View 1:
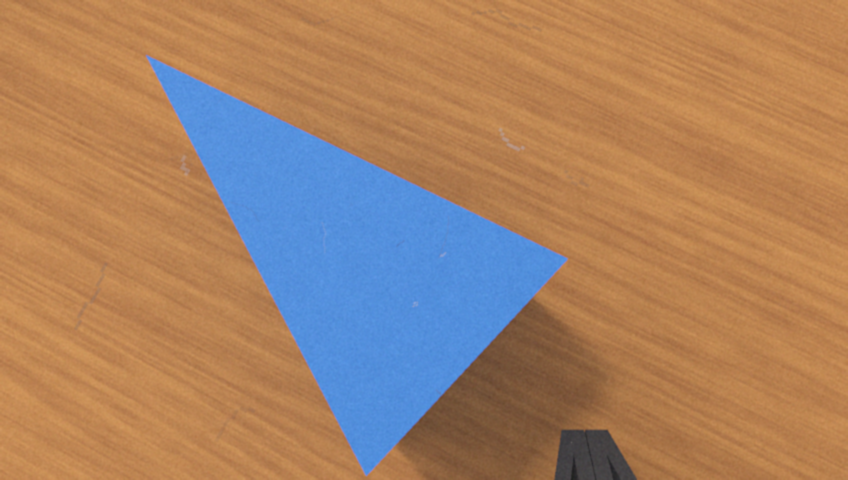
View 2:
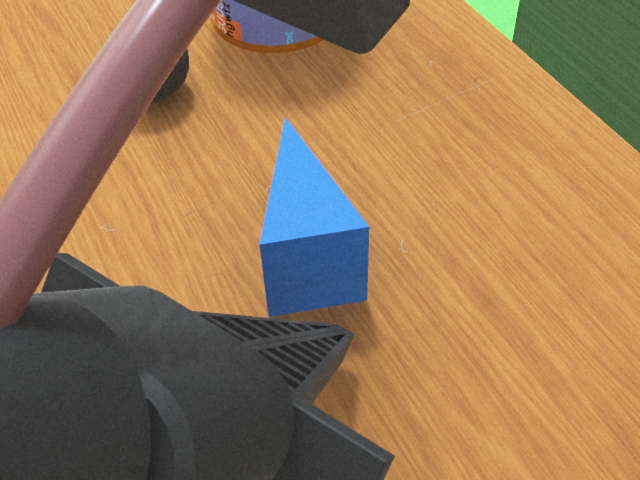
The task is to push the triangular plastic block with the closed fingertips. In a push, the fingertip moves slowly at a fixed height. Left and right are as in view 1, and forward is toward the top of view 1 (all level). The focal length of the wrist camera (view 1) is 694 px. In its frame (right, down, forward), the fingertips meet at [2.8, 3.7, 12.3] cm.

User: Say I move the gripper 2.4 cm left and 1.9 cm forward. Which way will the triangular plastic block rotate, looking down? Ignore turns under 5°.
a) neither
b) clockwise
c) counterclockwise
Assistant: a

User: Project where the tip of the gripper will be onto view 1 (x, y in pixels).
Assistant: [446, 342]

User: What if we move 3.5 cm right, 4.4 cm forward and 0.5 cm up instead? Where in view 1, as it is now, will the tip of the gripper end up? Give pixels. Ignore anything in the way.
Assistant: [774, 201]

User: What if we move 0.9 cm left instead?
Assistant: [530, 450]
